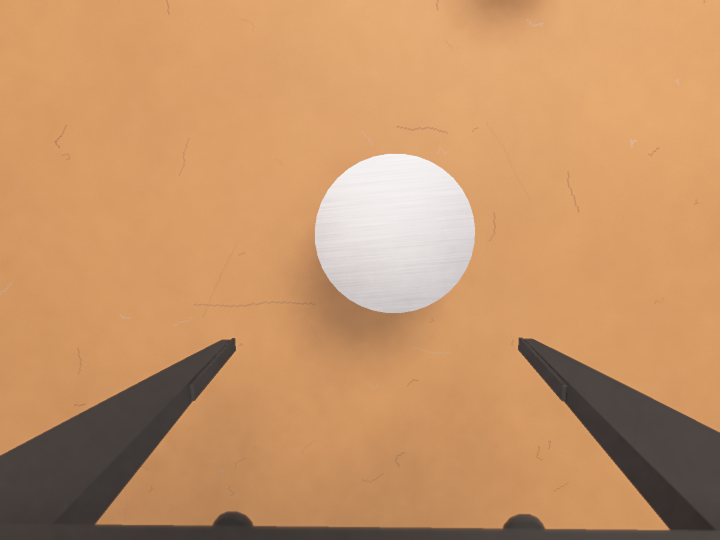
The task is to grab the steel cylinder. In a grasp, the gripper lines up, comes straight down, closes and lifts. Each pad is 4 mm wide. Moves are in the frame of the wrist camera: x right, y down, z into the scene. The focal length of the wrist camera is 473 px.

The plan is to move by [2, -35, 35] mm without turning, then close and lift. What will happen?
It's held firmly, and lifts cleanly.

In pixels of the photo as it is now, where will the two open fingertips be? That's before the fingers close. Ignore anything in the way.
[264, 241] and [494, 239]

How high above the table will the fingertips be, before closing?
38 mm

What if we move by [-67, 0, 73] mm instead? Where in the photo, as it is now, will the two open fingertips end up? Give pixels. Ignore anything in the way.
[136, 320] and [325, 319]

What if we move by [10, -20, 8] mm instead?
[271, 282] and [539, 280]

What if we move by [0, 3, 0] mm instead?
[235, 353] and [518, 353]

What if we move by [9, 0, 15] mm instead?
[273, 337] and [531, 337]

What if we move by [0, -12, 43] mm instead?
[262, 300] and [483, 299]

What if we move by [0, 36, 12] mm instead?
[244, 440] and [506, 441]

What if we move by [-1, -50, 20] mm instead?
[247, 199] and [497, 196]

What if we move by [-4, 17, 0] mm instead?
[224, 395] and [506, 395]
